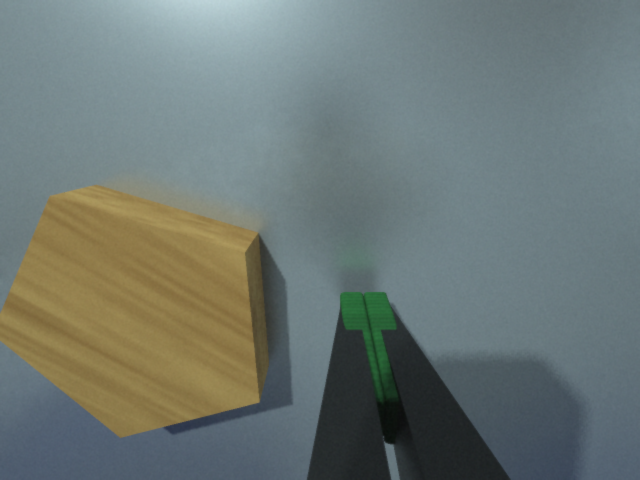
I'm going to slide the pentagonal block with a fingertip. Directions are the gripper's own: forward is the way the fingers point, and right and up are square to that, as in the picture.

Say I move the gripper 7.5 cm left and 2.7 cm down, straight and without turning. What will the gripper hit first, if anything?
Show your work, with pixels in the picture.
Path of the gripper's tip: (362, 308) to (141, 379)
Height above the table: 0.8 cm to 0.8 cm
After 2.7 cm, a finger hits the pentagonal block at (252, 336).
Answer: The pentagonal block

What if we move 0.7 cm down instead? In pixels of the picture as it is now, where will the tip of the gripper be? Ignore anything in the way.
(362, 326)

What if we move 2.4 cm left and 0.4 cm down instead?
(284, 318)

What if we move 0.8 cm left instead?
(336, 309)

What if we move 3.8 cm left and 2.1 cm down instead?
(245, 364)

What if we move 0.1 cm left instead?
(359, 308)

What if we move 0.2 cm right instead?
(370, 308)

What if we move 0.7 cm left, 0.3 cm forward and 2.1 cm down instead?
(339, 357)
